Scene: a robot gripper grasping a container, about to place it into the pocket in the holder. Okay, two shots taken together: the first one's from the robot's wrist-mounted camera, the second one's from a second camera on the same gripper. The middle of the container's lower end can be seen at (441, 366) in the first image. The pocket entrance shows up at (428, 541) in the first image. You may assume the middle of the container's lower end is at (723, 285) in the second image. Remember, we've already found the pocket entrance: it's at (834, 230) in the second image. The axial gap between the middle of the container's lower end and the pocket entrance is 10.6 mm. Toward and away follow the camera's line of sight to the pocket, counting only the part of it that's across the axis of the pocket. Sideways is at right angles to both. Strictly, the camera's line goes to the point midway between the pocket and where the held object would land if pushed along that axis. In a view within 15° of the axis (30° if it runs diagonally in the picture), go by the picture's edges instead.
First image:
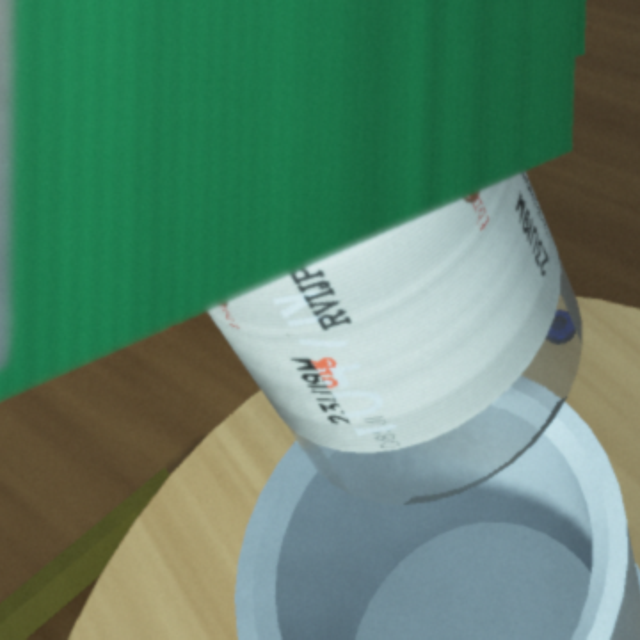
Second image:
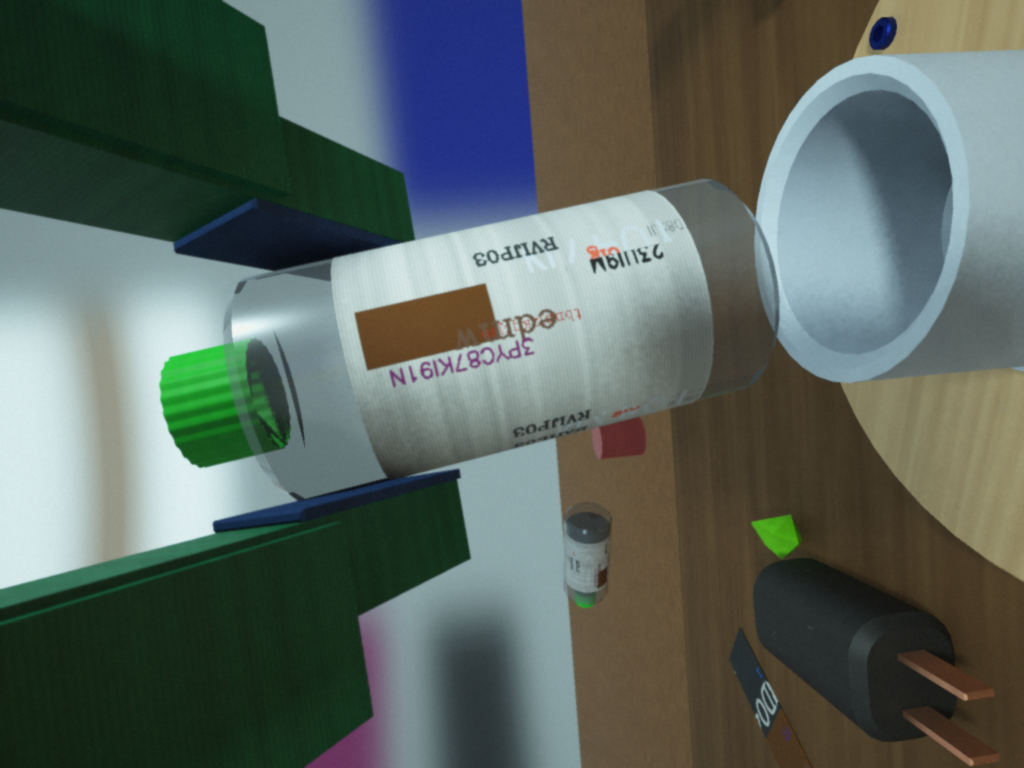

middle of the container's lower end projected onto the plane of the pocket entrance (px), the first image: (458, 414)
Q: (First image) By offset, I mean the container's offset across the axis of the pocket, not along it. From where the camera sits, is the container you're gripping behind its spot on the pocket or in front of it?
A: Behind
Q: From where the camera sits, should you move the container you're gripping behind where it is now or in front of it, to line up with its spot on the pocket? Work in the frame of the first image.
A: In front
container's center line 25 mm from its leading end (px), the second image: (583, 318)
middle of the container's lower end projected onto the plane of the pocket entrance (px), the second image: (781, 281)
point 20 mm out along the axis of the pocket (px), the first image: (387, 447)
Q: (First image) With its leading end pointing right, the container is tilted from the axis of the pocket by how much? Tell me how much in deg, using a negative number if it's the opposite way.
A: 6
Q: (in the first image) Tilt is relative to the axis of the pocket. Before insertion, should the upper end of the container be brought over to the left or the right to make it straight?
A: right
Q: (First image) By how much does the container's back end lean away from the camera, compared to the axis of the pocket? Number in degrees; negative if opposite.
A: 7
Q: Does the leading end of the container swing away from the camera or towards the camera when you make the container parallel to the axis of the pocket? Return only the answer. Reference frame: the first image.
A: away
